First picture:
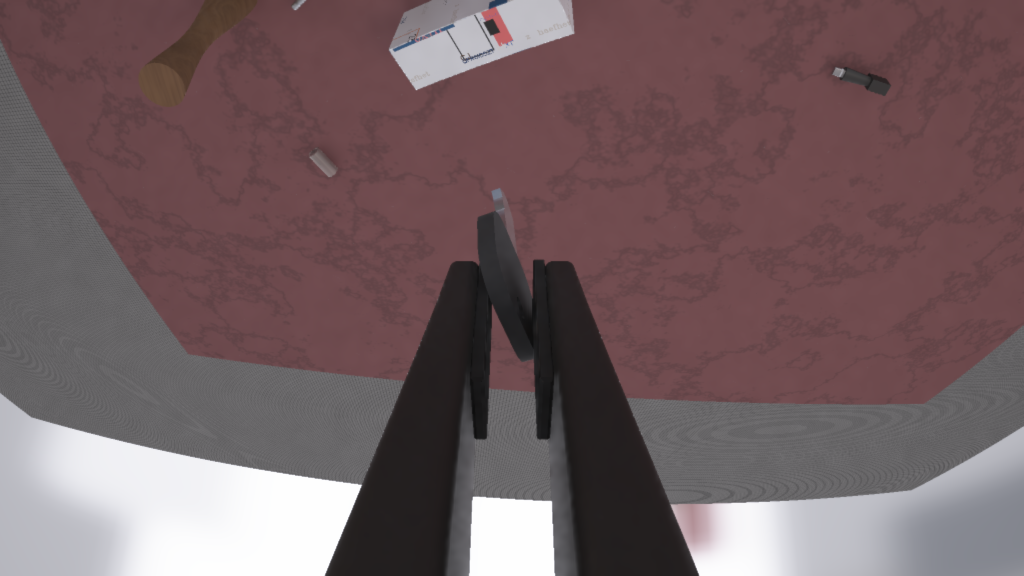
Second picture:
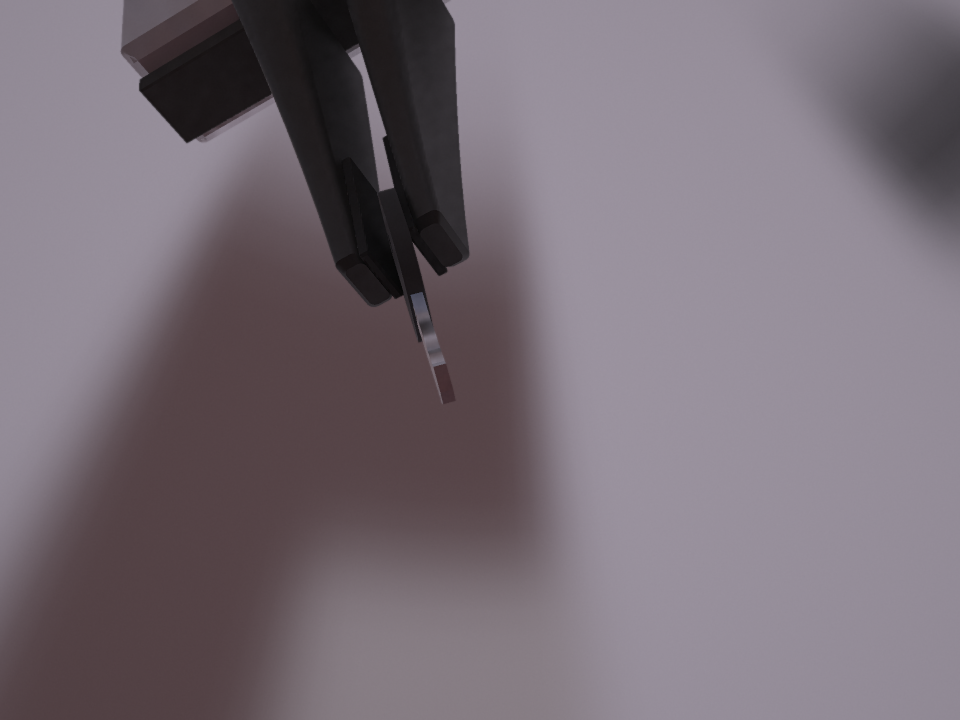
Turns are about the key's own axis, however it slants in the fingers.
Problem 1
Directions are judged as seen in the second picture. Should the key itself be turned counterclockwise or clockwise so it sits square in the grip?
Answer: Counterclockwise
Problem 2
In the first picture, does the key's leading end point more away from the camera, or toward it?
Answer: Away
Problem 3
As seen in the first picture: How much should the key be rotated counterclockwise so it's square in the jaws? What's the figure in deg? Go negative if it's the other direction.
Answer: -19
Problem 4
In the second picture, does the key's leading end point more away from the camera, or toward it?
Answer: Toward
